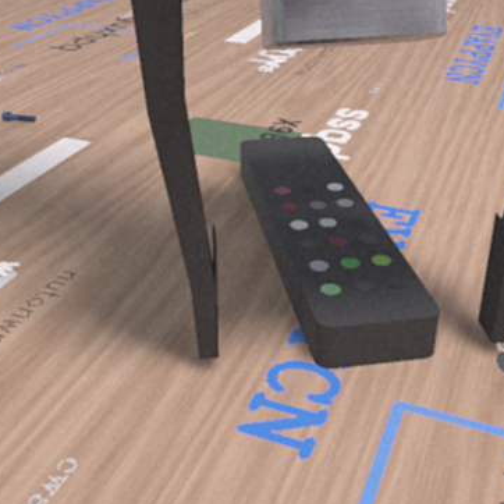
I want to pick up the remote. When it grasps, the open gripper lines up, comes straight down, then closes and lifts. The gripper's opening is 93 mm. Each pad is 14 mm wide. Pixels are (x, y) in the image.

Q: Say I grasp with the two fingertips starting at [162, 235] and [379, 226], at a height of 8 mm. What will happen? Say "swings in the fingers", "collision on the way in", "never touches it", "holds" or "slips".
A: holds
